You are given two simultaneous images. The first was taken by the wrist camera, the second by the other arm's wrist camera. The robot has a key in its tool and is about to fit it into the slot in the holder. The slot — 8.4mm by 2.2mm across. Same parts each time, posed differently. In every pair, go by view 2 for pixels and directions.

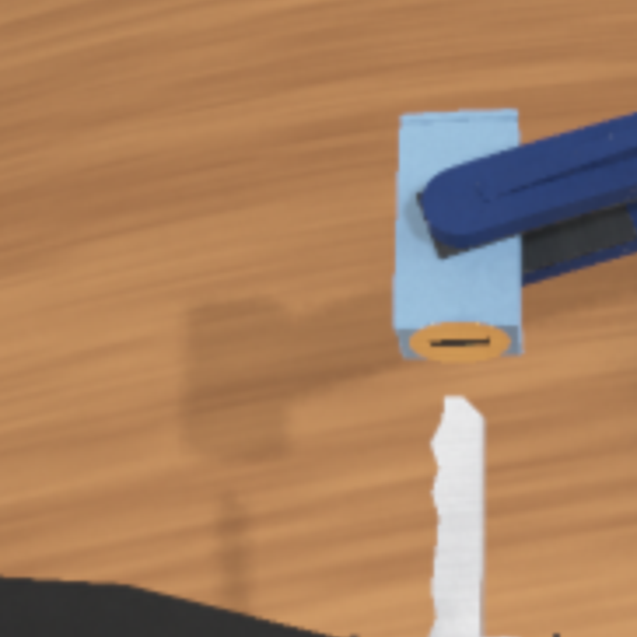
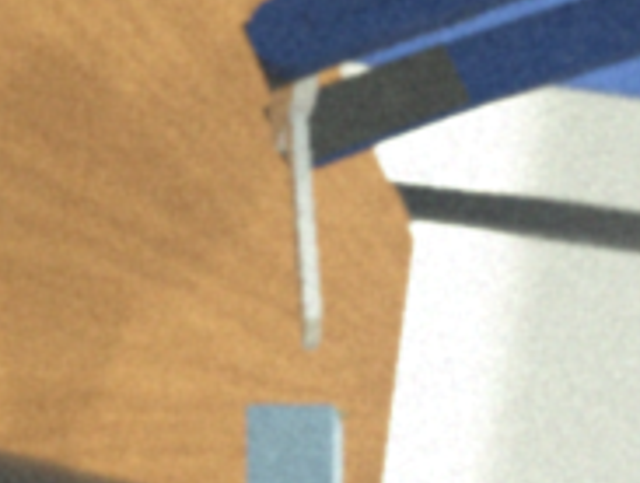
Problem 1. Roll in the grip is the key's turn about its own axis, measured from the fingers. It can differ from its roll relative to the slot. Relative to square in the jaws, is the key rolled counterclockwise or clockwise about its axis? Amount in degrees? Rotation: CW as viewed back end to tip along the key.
Counterclockwise, 13.3°

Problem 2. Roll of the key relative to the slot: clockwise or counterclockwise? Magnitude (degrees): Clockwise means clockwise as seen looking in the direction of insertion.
Counterclockwise, 13.3°
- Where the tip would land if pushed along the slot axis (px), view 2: (309, 415)
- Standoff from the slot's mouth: 9 mm

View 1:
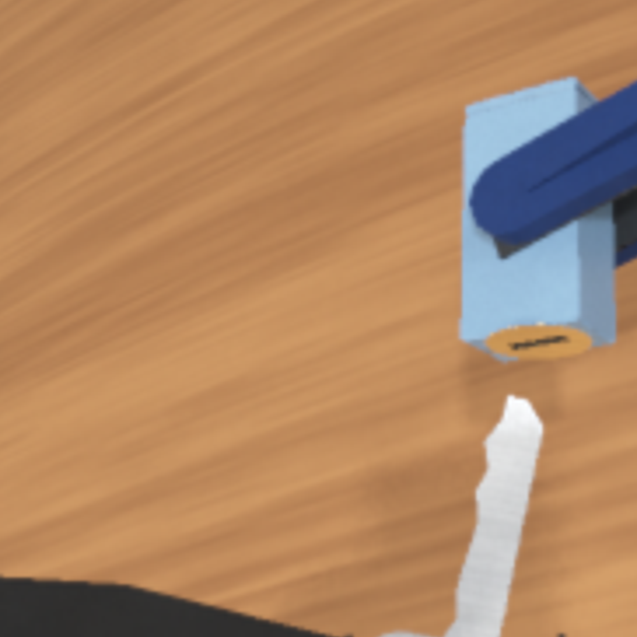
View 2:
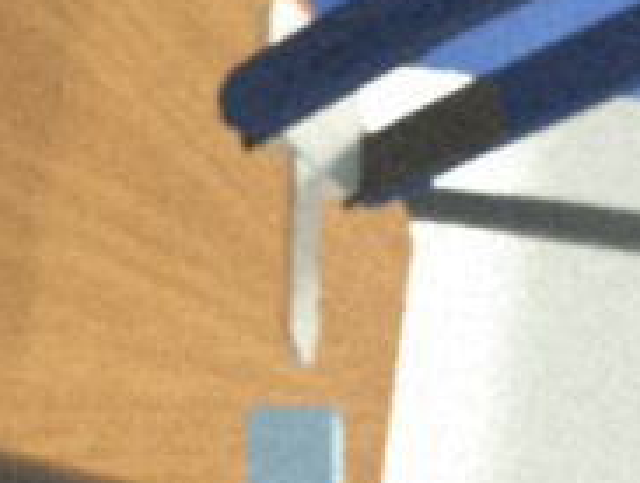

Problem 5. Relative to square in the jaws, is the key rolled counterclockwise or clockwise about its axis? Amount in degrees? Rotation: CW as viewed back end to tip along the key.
Counterclockwise, 0.7°

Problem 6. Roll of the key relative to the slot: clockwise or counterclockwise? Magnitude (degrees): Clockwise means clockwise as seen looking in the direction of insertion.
Clockwise, 27.0°
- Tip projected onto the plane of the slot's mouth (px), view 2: (300, 418)
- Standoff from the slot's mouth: 8 mm

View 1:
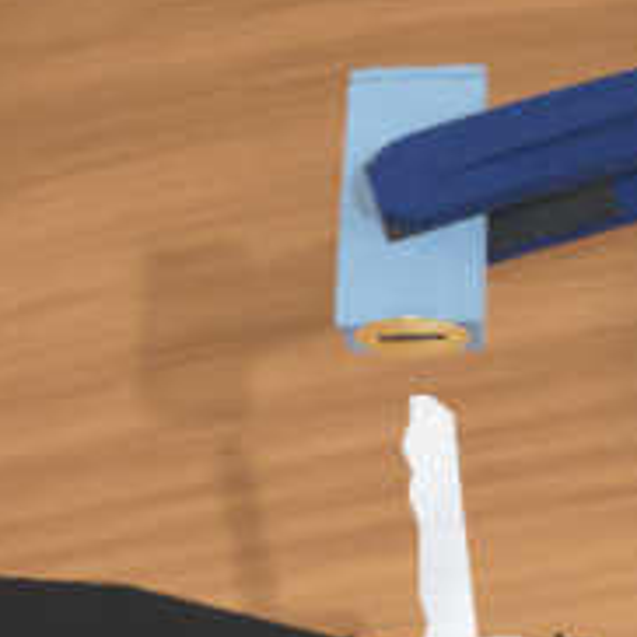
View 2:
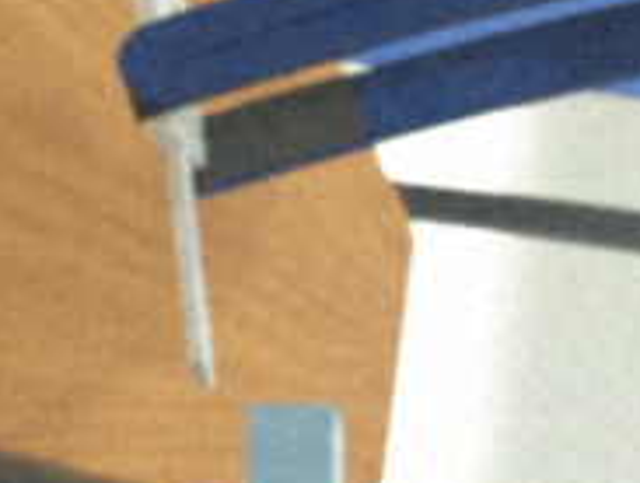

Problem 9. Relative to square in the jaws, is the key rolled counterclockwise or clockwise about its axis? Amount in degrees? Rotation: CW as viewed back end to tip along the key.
Clockwise, 2.7°

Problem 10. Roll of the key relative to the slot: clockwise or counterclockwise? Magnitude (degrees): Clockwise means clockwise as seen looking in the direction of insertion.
Clockwise, 2.3°
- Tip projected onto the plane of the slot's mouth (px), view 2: (204, 415)
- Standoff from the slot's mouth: 4 mm
